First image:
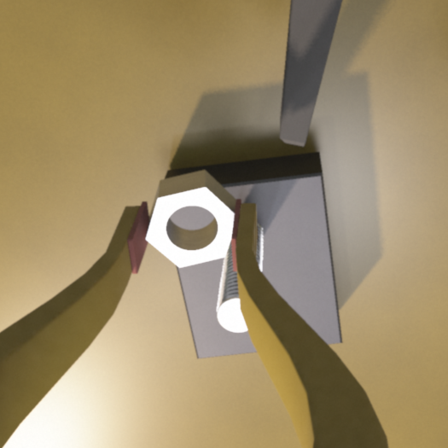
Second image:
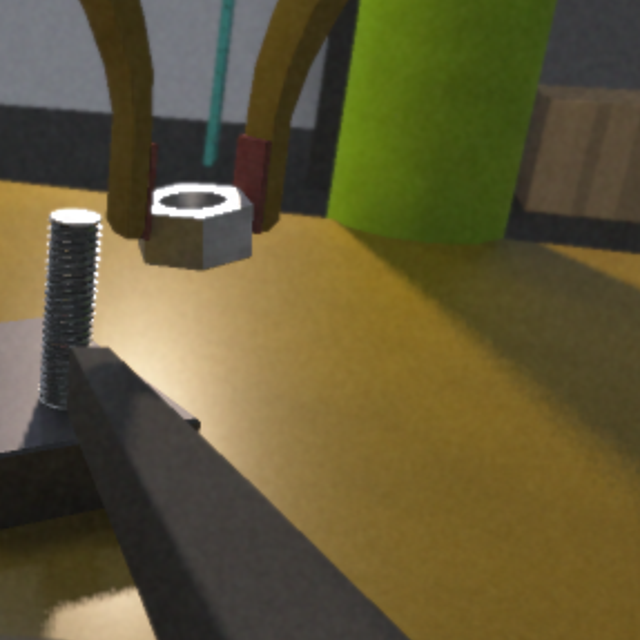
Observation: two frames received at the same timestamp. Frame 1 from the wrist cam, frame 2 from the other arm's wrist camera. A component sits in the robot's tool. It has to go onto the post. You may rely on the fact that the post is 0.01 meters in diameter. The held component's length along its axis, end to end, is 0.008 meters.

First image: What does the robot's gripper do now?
Swing the component's tail end 6.8 degrees left, pivoting on its leading end. Move the component 13.5 mm right and 26.2 mm to the far side. Then guide it straight on.

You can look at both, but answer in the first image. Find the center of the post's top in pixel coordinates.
(237, 315)

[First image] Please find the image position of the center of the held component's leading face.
(192, 208)

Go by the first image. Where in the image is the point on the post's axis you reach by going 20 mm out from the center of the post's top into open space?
(232, 376)

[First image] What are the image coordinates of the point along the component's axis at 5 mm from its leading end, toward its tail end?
(192, 219)

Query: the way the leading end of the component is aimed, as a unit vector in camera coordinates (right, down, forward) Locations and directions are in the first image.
[-0.13, -0.41, 0.90]

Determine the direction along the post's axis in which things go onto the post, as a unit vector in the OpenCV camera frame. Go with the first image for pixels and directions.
[-0.01, -0.40, 0.92]

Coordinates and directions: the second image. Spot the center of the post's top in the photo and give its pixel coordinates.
(75, 216)

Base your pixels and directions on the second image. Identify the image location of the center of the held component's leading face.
(192, 251)

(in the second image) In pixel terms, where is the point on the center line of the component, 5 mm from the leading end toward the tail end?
(192, 221)

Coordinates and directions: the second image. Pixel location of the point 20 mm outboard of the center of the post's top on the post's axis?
(82, 108)

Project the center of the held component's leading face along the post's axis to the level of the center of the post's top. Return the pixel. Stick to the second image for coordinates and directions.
(191, 260)

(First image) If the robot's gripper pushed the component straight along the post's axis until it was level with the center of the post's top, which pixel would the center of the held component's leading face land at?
(193, 205)

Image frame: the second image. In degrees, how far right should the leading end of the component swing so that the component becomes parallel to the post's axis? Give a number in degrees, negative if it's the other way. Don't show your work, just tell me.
-6.4

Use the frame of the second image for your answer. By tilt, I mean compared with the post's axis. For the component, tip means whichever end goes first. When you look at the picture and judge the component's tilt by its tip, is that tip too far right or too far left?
The tip is too far right.
